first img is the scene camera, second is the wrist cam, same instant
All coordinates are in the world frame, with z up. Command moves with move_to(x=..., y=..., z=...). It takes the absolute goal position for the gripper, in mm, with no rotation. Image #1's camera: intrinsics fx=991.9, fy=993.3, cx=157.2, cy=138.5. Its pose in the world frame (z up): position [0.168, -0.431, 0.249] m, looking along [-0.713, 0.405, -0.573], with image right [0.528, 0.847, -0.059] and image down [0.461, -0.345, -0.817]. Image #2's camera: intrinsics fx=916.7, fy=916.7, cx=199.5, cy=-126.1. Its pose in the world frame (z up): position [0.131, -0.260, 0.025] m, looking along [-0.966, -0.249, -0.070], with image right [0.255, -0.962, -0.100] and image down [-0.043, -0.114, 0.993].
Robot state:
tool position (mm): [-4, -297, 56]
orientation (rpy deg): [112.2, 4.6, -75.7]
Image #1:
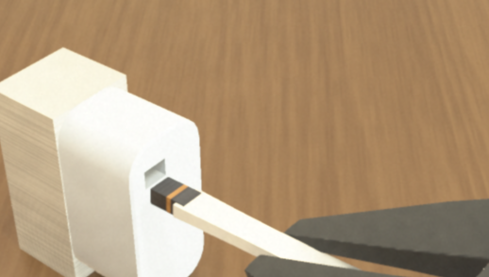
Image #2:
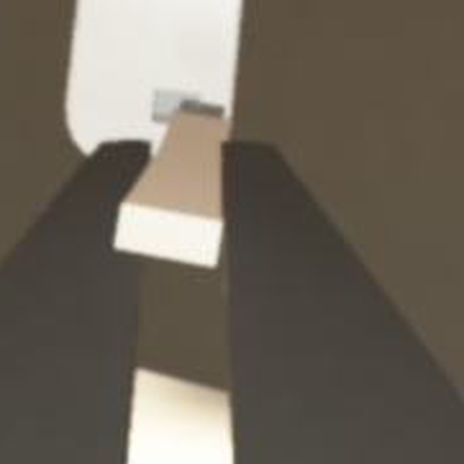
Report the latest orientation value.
[112.2, 4.6, -75.7]

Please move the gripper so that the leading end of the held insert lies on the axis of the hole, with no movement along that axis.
move_to(x=-5, y=-292, z=56)
